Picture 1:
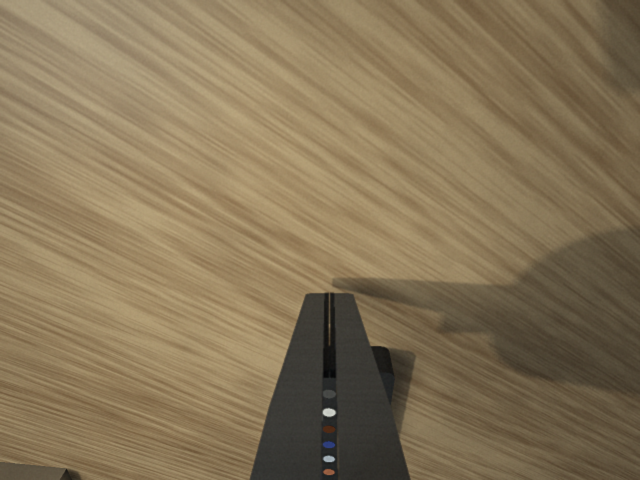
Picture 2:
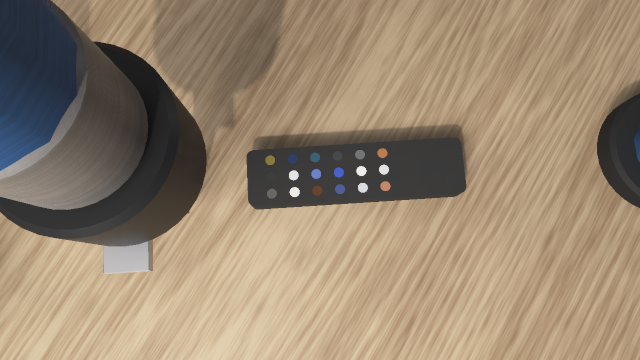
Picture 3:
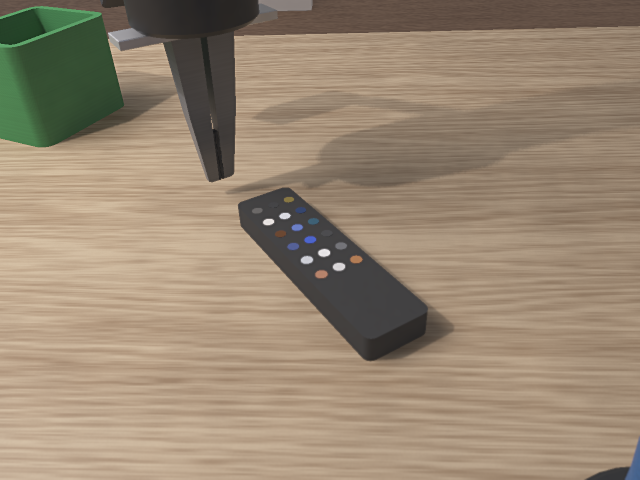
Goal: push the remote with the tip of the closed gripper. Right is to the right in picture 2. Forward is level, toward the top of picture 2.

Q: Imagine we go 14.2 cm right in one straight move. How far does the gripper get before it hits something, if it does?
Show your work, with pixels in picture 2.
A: Path of the gripper's tip: (186, 199) to (386, 199)
Height above the table: 1.2 cm to 1.2 cm
After 4.2 cm, a finger hits the remote at (248, 195).
Answer: About 4.2 cm
